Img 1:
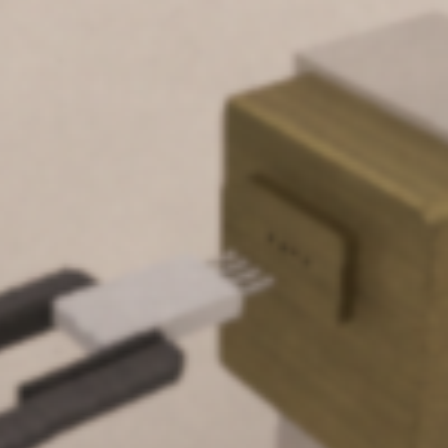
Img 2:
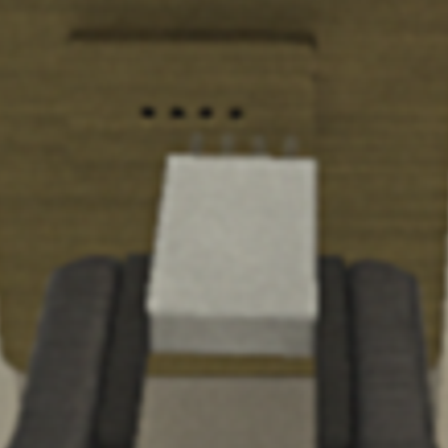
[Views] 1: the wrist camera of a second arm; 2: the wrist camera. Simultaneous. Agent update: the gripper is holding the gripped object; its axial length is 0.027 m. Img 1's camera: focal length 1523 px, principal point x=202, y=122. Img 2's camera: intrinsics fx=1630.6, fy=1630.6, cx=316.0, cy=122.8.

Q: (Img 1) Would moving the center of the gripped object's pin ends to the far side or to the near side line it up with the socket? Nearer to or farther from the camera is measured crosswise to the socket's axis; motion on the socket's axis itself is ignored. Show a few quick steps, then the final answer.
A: Img 1: leading end at x=251, y=268, socket at x=288, y=250
Img 2: leading end at x=243, y=139, socket at x=191, y=114
Let g be the gap along the axis, d the offset away from img 1's camera, and s the offset downward in img 1
s ≈ 0.4 mm
In img 1 it looks 5.2 mm out along the axis: 0.83 g + 0.56 d = 5.2
In img 2 it looks 4.4 mm across the axis (right is positive): -0.7 d + 0.72 s = 4.4
Solving: g = 10.2 mm, d = -5.9 mm
Answer: far side
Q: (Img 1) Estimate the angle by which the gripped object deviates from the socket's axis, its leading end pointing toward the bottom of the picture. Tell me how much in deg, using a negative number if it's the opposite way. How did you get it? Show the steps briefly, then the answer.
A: Leading end at x=251, y=268
20 mm back along its center line: x=123, y=317
If it were straight, that would be at x=123, y=317
The difference has a component of 0.0 px toward the bottom of the picture
At about 8.2 px/mm, that's 0.0 / 8.2 = 0.0 mm
Its back end leans asin(0.0 / 20) = 0° that way
Answer: 0
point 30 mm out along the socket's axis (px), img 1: x=104, y=321
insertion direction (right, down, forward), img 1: [0.80, -0.25, 0.54]
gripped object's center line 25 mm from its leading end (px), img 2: x=232, y=320
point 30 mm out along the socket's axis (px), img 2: x=166, y=313
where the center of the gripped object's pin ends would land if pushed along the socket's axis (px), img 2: x=247, y=81
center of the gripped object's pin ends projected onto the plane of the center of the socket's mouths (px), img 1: x=312, y=244
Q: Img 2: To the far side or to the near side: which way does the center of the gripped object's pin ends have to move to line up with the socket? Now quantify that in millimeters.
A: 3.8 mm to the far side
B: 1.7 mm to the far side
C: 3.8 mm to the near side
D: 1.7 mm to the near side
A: A
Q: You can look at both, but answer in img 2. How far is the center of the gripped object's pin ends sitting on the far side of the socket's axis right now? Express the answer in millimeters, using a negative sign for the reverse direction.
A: -3.8
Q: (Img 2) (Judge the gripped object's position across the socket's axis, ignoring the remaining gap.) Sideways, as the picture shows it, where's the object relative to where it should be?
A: Too far right
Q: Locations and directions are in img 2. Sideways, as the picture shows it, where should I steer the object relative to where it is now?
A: Further left
